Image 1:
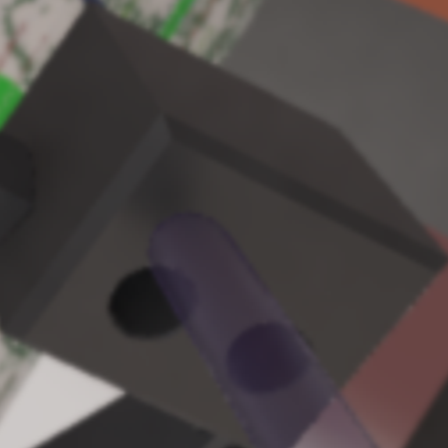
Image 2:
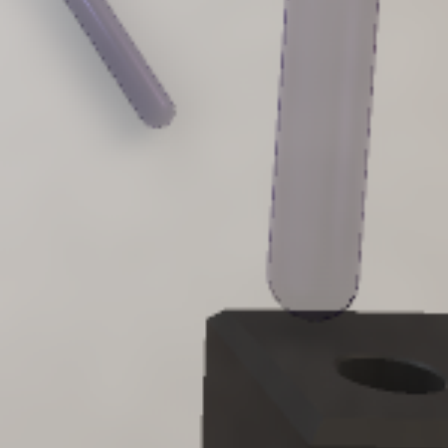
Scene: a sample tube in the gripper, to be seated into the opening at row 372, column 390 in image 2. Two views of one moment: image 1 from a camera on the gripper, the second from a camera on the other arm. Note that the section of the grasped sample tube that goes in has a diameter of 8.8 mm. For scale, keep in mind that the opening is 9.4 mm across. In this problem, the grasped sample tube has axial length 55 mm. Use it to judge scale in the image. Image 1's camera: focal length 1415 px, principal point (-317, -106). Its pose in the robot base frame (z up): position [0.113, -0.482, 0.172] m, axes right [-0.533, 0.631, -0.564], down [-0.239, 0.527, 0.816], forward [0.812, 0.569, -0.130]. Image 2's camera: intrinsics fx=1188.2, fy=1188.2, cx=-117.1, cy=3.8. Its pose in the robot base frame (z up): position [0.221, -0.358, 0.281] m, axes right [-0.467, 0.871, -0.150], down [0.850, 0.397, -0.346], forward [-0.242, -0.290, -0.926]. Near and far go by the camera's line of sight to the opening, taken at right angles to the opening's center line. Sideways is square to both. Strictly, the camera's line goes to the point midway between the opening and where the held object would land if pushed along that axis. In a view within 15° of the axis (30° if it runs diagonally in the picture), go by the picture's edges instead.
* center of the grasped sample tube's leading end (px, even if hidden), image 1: (177, 232)
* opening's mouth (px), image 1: (153, 303)
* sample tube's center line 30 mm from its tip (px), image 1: (301, 426)
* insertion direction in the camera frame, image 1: [0.00, -0.34, 0.94]
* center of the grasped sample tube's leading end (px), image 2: (309, 318)
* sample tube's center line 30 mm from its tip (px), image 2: (330, 21)
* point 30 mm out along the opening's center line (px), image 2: (406, 51)
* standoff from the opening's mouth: 2 mm
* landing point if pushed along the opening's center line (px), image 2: (308, 336)
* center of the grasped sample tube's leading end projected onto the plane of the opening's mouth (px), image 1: (171, 222)

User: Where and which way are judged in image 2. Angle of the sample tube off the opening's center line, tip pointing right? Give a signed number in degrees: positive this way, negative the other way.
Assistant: -1

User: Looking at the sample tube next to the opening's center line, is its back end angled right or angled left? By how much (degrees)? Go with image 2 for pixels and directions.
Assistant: right, 1°

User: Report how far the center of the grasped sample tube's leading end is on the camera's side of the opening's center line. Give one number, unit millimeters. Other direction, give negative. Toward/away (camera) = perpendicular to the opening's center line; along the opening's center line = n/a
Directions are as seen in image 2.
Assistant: -7

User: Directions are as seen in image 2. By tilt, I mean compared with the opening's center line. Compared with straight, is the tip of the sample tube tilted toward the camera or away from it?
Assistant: The tip is tilted 2° toward the camera.

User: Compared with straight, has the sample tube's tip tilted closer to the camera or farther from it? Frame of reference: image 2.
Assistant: Closer to the camera.

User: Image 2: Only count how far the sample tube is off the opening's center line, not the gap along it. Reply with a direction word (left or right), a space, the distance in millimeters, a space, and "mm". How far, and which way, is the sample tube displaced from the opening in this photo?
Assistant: left 7 mm

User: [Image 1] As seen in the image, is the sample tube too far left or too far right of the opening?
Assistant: Too far right
